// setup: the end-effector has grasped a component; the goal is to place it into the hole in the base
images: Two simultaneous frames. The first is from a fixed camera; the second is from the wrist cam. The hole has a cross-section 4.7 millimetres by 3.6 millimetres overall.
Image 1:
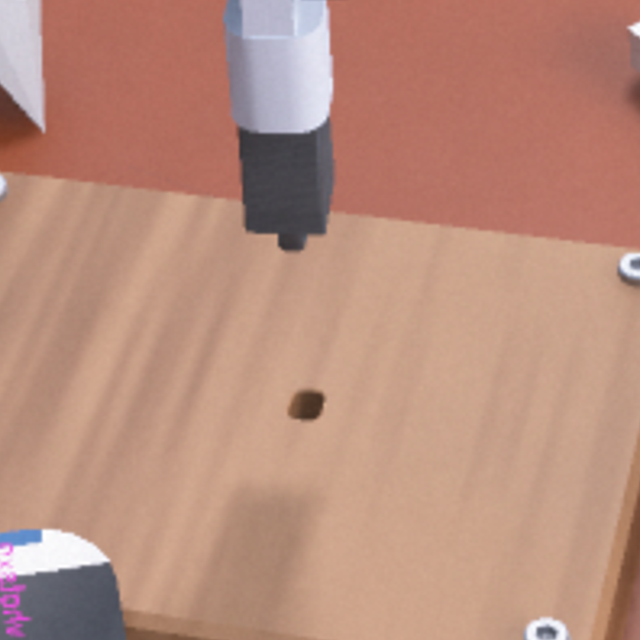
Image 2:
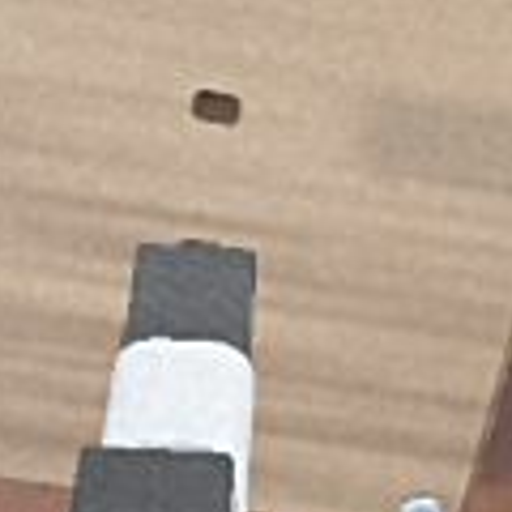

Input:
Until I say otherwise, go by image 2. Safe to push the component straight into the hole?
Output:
Not yet. Twist the component 7° clockwise, as seen from its tail end. Then push it straight in.
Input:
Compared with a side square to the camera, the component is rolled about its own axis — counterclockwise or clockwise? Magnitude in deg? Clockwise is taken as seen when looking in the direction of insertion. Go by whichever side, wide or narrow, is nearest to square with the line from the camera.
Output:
Hard to tell from this view: somewhere between 2° clockwise and 26° counterclockwise. I'd look again from closer, or from another side.
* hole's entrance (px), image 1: [306, 404]
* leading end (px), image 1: [293, 239]
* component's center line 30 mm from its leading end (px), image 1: [276, 21]
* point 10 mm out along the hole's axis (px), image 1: [301, 337]
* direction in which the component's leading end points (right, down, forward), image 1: [0.09, 0.85, 0.51]
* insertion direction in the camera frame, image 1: [0.09, 0.85, 0.51]
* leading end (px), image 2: [199, 253]
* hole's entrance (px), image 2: [216, 109]
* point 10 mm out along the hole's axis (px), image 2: [210, 165]
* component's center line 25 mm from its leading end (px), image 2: [178, 434]
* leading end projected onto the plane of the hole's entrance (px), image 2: [216, 109]
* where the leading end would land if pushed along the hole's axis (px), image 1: [306, 404]
